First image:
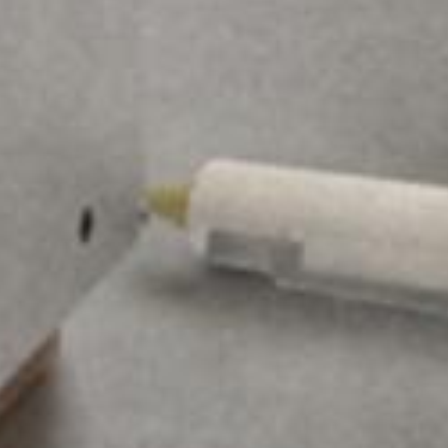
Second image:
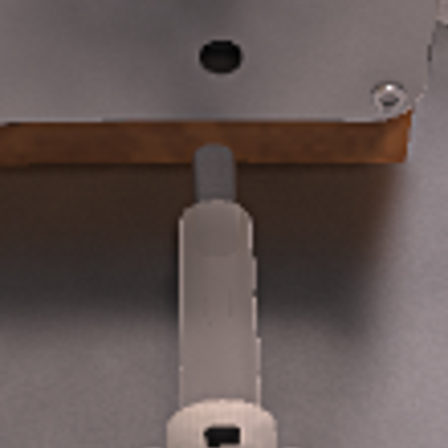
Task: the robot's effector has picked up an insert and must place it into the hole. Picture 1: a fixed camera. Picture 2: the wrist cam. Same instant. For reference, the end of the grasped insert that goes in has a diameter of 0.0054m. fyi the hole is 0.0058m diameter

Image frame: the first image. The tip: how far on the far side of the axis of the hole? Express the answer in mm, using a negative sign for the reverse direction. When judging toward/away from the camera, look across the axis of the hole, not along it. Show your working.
The first image: tip at (209, 243), hole at (86, 225)
The second image: tip at (213, 158), hole at (220, 57)
Let g be the gap along the axis, d the offset away from the first image's camera, and s the offset downward in the first image
s ≈ 1.1 mm
In the first image it looks 18.7 mm out along the axis: 0.95 g + 0.32 d = 18.7
In the second image it looks -0.9 mm across the axis (right is positive): 0.94 d - 0.35 s = -0.9
Solving: g = 19.9 mm, d = -0.5 mm
Answer: -0.5

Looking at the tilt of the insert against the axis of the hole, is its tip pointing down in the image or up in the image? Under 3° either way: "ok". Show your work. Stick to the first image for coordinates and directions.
Tip at (209, 243)
30 mm back along its center line: (408, 276)
If it were straight, that would be at (408, 260)
The difference has a component of 15.6 px down in the image
At about 6.91 px/mm, that's 15.6 / 6.91 = 2.3 mm
Its back end leans asin(2.3 / 30) = 4° that way, so its tip points up in the image
Answer: up

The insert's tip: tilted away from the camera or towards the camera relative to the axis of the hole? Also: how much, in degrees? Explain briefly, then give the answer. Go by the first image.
If it were straight, the insert would be seen about 74° from end-on
It's seen about 77° from end-on
Its back end leans 77 - 74 = 3° away from the camera, so its tip points towards the camera
Answer: towards, 3°

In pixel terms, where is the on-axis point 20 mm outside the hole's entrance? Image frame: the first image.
(211, 236)

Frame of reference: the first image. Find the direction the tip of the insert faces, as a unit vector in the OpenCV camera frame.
[-0.92, -0.17, 0.35]

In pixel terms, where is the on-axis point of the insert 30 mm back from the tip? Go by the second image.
(219, 358)

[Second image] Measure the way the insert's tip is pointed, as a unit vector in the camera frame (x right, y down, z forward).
[-0.03, -0.85, 0.52]

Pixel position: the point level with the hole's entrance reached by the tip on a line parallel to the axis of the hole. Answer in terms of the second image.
(214, 62)

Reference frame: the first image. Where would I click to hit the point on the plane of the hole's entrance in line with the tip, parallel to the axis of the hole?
(84, 233)
